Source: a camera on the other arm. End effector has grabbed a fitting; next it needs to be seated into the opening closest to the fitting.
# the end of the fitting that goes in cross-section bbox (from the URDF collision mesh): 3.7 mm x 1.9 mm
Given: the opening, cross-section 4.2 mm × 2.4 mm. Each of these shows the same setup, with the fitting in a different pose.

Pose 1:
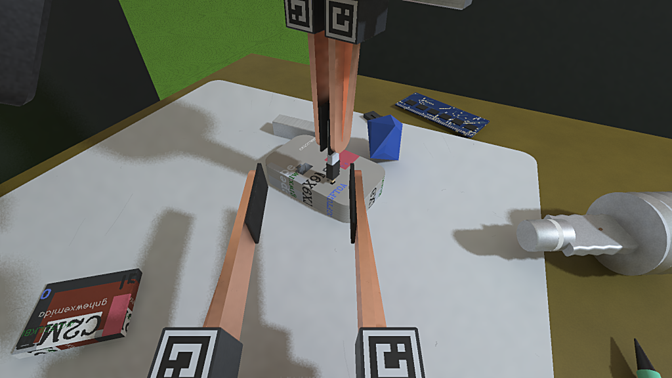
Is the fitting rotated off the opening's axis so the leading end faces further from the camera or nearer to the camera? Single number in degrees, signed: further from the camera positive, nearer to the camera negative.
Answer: 0
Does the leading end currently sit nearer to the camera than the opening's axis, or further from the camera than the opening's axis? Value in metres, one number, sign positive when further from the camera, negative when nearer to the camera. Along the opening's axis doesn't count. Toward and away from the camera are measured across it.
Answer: 0.0000
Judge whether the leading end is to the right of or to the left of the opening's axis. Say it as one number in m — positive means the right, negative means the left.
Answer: 0.0000
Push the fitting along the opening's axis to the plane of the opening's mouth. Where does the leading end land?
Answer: (332, 182)

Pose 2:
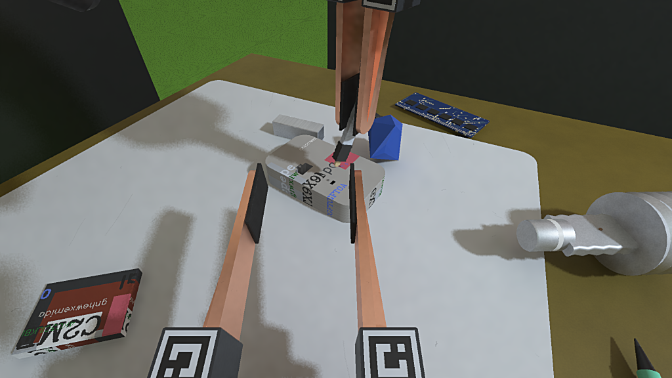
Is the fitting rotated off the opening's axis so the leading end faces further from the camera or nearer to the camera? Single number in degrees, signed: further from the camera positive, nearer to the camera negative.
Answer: -10
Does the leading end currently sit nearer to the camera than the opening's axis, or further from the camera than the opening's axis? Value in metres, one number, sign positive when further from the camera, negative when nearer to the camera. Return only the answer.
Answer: 0.0028
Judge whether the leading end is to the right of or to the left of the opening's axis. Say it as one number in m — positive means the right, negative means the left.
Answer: 0.0020
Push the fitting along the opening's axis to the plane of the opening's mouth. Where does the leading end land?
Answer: (335, 179)
